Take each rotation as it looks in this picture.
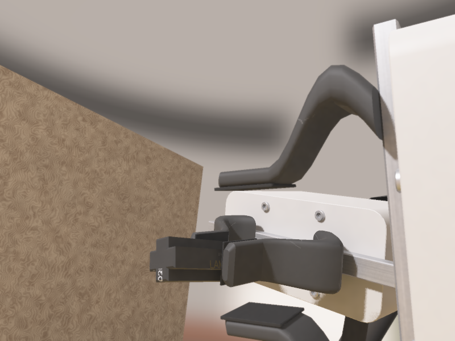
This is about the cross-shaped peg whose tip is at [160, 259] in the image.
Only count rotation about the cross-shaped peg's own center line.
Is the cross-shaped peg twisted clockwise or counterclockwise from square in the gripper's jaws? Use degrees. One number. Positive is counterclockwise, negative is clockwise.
19
